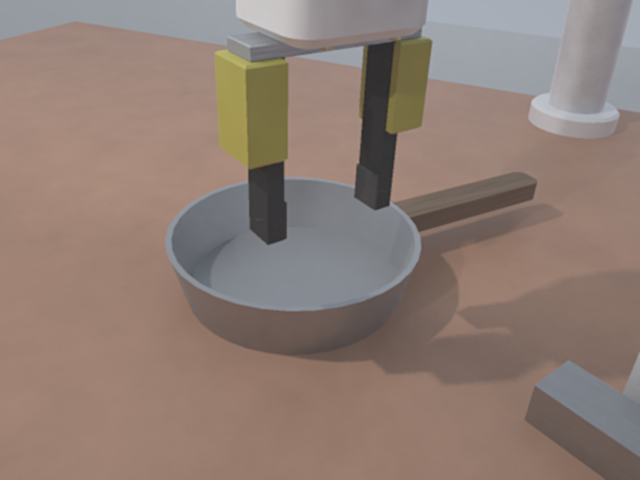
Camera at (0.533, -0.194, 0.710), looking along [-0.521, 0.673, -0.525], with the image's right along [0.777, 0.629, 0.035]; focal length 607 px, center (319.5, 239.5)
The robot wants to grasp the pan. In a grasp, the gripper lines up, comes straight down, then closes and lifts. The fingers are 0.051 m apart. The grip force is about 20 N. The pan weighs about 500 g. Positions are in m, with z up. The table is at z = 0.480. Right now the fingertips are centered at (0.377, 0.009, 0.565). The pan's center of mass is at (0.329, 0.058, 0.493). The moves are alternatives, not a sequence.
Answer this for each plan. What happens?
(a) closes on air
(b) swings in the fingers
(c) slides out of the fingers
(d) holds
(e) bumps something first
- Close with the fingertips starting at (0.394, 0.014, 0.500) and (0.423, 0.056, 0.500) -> e
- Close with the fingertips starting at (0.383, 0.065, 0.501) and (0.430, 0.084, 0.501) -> b
